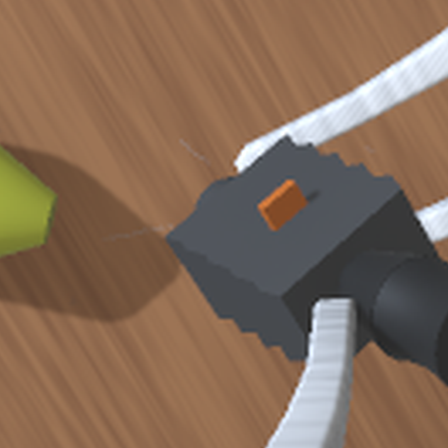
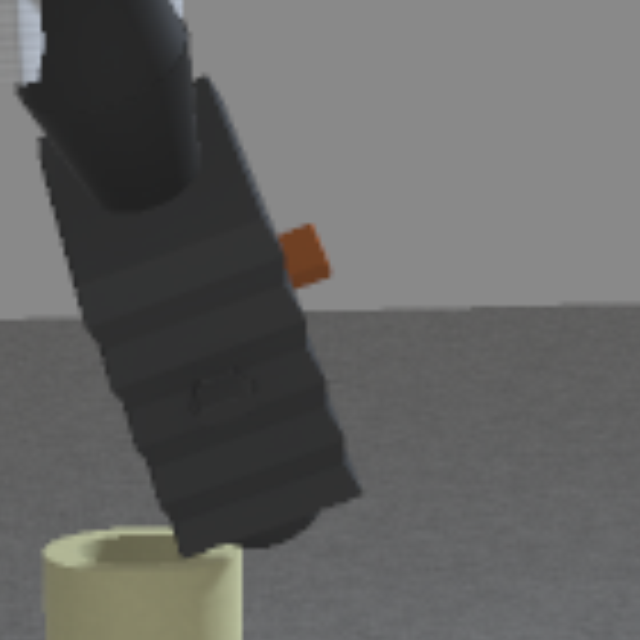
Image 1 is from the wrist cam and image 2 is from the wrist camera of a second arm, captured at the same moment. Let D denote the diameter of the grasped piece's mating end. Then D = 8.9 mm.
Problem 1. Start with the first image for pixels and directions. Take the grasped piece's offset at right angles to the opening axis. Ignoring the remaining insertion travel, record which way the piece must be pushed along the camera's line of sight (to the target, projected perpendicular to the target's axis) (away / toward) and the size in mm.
Away, 6.7 mm

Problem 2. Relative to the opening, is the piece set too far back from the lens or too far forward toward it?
Too far forward toward the lens, 6.7 mm.

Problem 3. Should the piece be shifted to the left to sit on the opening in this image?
No

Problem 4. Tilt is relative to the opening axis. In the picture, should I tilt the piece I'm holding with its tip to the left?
No

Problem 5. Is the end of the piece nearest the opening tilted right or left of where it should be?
left

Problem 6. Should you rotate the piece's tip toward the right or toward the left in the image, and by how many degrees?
Toward the right, 33.5°
